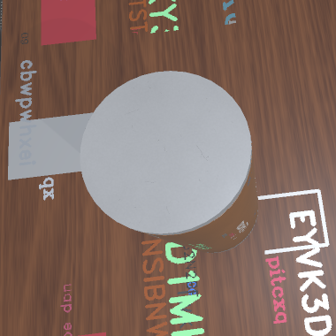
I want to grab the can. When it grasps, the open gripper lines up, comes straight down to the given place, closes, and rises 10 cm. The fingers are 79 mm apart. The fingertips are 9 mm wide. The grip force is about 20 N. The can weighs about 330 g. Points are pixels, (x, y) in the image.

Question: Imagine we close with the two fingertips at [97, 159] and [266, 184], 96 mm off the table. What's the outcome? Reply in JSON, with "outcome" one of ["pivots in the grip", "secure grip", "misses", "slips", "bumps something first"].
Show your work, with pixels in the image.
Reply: Way in: clear.
The fingers overlap it by 26 mm from their tips.
Width at the pads: 65 mm
Once gripped, the pads press on it head-on.
Weight: about 330 g
Center of mass: [197, 187], 2 mm horizontally from the middle of where it's gripped
The pads can hold that.
Answer: {"outcome": "secure grip"}
